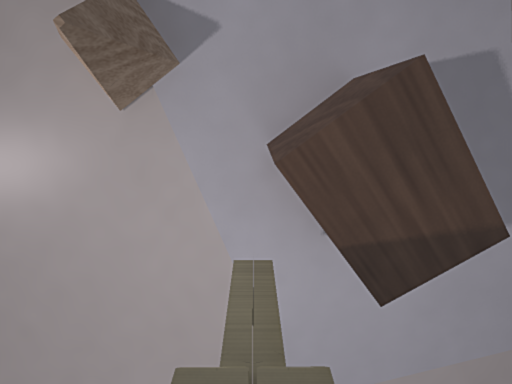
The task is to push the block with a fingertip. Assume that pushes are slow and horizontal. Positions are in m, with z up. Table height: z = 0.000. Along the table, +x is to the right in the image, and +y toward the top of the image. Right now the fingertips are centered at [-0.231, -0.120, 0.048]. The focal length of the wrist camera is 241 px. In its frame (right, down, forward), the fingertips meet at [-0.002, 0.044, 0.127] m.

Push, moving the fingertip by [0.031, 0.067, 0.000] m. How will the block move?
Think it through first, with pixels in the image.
The push goes from [253, 275] to [322, 147].
In the image, it goes mostly up.
The center of mass is at [366, 181]. Projected to the push's height, it's at [382, 191].
The push's line passes left of the center of mass.
Pushing up, left of the center of mass, turns it clockwise.
Answer: It slides, and turns clockwise by about 30° (seen from above).
